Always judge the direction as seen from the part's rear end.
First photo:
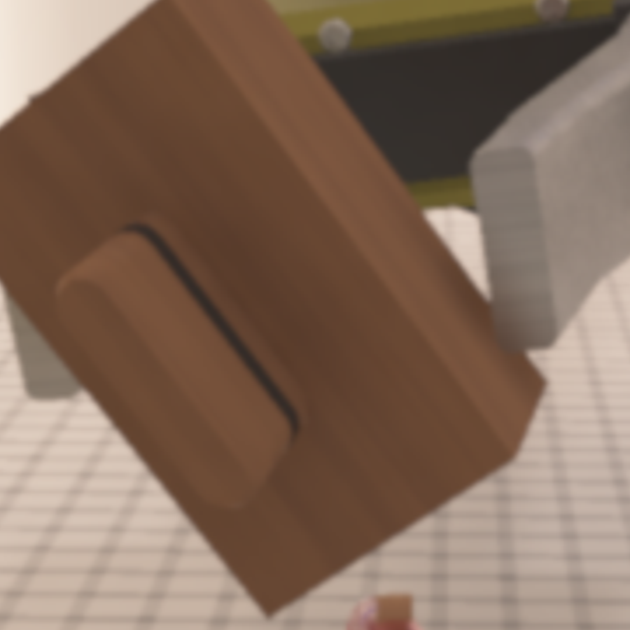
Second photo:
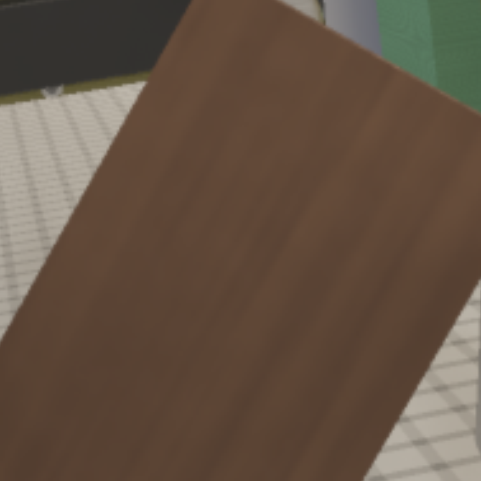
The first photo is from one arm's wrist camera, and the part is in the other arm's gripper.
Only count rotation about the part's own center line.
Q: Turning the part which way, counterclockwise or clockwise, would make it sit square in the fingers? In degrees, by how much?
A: Counterclockwise, 28°
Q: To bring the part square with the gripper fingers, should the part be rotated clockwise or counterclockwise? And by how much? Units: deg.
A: Counterclockwise, 28°
